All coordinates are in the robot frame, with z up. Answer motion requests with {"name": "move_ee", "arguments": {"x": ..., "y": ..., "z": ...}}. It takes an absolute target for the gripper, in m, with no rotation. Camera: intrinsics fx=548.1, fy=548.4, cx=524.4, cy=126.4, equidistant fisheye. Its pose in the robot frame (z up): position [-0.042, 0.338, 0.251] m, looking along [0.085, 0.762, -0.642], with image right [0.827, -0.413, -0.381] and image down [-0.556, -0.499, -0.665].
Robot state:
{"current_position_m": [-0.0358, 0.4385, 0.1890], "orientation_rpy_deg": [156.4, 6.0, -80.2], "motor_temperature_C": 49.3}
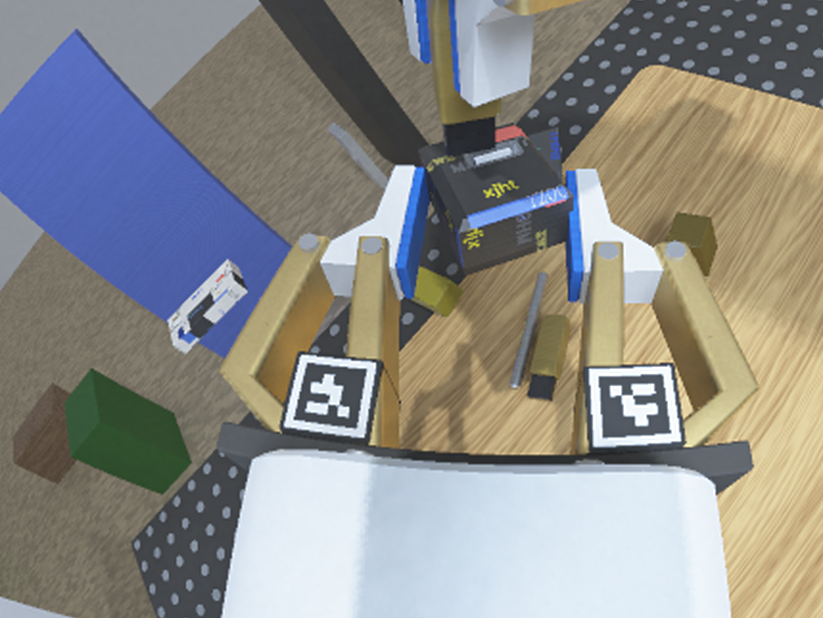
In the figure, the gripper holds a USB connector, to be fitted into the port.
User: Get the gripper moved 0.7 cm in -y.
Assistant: {"name": "move_ee", "arguments": {"x": -0.0358, "y": 0.4315, "z": 0.1890}}
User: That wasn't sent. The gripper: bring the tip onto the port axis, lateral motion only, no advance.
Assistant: {"name": "move_ee", "arguments": {"x": -0.0306, "y": 0.4377, "z": 0.1868}}
